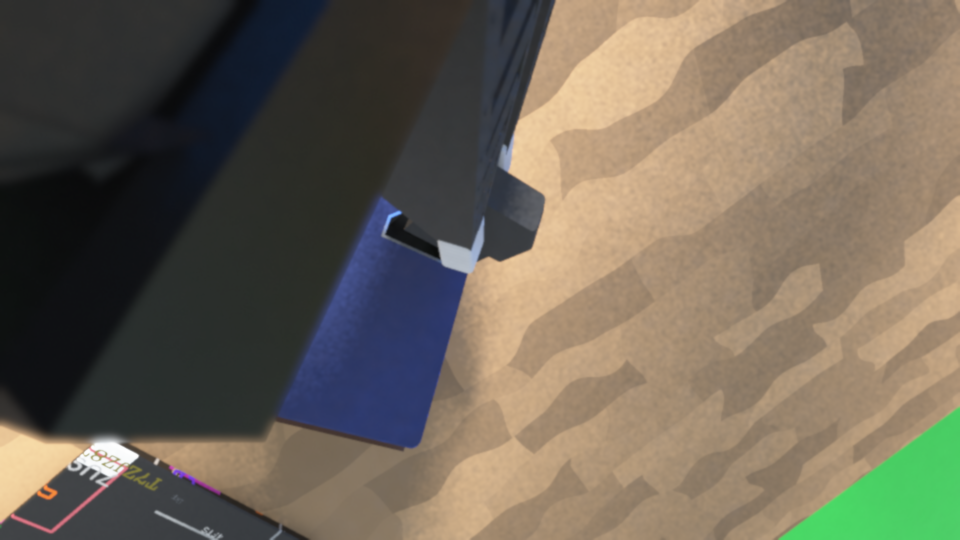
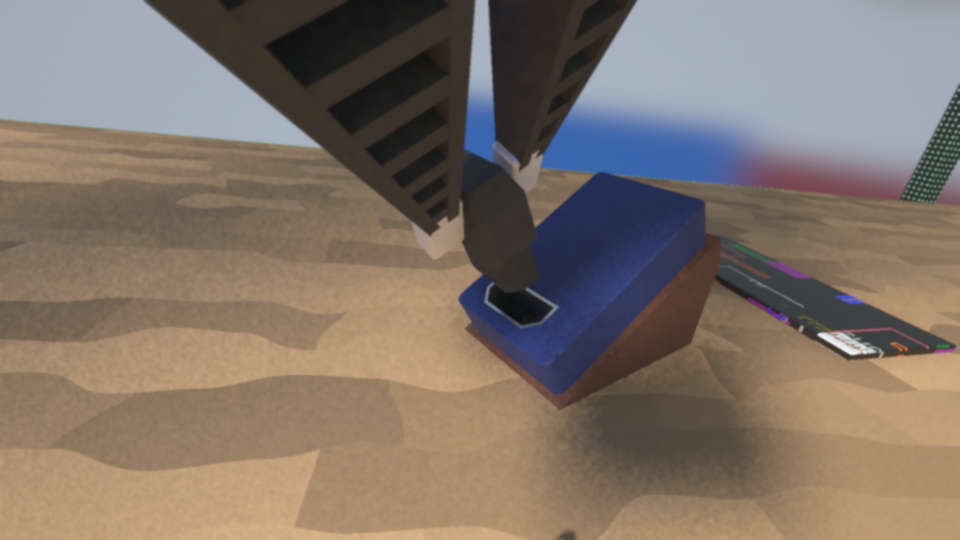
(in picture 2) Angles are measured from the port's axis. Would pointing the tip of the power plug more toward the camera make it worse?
No
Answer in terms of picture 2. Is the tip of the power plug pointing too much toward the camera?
No
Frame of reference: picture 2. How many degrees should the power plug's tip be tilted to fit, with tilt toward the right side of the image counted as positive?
3°
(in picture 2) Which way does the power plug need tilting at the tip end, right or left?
Right
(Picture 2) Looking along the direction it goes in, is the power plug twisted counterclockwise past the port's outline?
No.
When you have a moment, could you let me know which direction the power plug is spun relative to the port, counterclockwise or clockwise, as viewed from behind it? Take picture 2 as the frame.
Clockwise
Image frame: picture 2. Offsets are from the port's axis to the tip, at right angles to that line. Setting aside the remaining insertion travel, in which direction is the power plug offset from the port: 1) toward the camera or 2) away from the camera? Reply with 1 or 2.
2
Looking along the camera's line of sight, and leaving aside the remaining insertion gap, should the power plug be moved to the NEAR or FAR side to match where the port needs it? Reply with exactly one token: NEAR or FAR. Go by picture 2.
NEAR
